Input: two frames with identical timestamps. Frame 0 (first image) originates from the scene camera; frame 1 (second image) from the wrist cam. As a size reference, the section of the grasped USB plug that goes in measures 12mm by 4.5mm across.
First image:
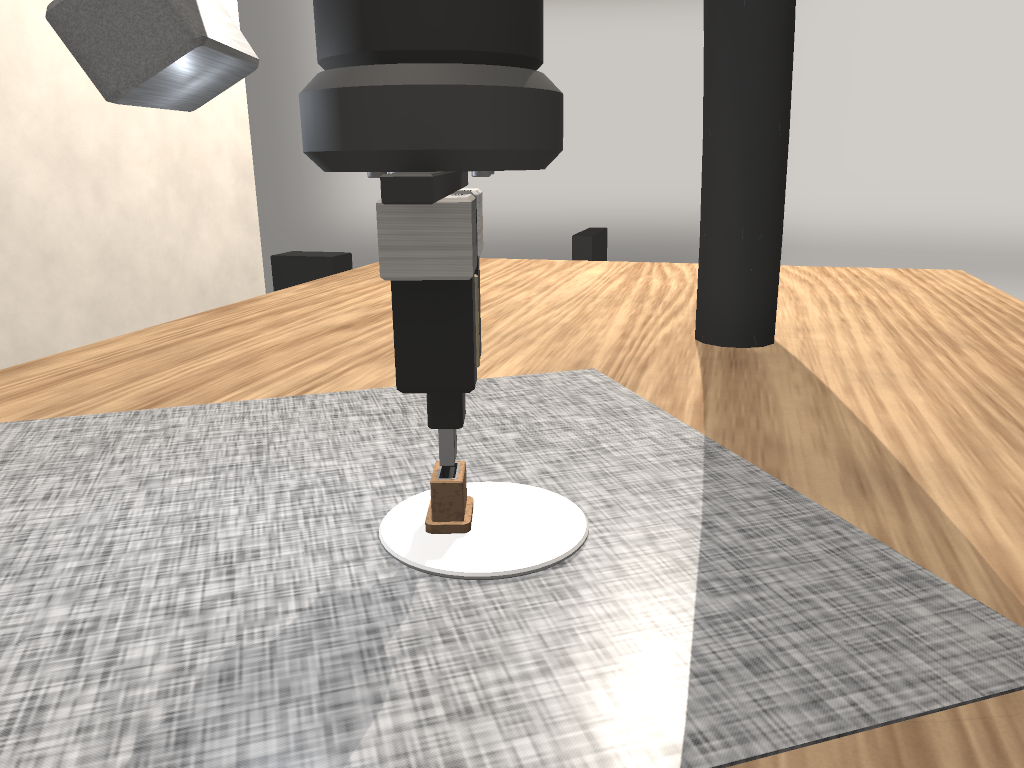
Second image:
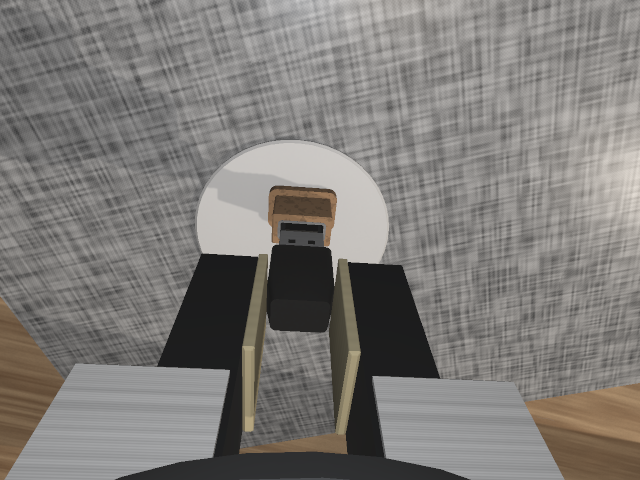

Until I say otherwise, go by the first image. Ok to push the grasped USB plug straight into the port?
Yes. It's lined up and straight, so guide it straight in.
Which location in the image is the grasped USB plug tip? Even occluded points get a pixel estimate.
(448, 458)
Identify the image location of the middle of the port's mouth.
(448, 470)
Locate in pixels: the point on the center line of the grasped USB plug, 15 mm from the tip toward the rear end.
(446, 411)
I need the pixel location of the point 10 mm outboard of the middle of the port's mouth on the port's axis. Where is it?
(447, 439)
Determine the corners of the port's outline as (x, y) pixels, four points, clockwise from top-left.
(442, 463), (457, 463), (455, 478), (438, 478)
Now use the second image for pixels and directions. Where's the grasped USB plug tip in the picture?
(301, 238)
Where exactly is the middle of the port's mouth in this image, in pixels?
(301, 231)
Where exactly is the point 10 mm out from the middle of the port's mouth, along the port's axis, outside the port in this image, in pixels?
(301, 249)
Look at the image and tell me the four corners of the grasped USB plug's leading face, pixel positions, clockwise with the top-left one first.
(280, 229), (323, 232), (321, 246), (279, 243)
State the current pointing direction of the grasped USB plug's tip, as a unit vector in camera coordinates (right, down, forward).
[-0.03, -0.51, 0.86]
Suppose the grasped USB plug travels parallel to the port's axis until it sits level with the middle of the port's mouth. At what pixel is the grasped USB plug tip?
(301, 231)
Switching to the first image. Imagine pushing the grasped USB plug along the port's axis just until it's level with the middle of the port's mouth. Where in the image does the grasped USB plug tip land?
(449, 470)
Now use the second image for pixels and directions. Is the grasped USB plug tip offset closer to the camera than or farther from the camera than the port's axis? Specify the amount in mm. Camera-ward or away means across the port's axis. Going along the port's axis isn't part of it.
0.1 mm farther
